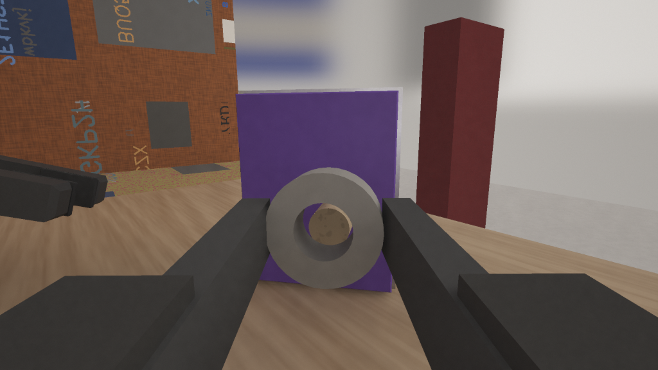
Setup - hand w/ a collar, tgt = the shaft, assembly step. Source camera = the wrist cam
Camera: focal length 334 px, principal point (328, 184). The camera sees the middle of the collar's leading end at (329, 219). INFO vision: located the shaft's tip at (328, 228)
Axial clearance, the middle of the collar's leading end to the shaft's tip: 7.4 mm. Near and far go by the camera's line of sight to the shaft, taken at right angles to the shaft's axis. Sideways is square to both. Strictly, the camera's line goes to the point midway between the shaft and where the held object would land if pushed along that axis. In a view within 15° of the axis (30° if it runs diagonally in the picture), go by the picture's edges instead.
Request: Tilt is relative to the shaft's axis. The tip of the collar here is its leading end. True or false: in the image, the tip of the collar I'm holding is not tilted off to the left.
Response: False
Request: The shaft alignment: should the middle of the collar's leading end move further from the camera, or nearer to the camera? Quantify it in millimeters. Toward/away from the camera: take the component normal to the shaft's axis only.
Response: 6.0 mm further
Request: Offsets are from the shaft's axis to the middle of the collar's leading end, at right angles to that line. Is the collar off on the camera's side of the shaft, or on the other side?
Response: the camera's side
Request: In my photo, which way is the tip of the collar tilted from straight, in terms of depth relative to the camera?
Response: Away from the camera
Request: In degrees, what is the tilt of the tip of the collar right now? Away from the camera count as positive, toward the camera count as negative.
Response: +5°
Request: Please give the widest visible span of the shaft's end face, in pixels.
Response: 42
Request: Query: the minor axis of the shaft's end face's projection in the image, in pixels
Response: 38
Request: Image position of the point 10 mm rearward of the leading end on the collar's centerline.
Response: (325, 227)
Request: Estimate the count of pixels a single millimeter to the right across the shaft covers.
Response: 2.6
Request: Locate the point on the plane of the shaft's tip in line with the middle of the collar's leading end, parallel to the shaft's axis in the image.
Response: (332, 213)
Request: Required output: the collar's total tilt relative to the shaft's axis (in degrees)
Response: 5
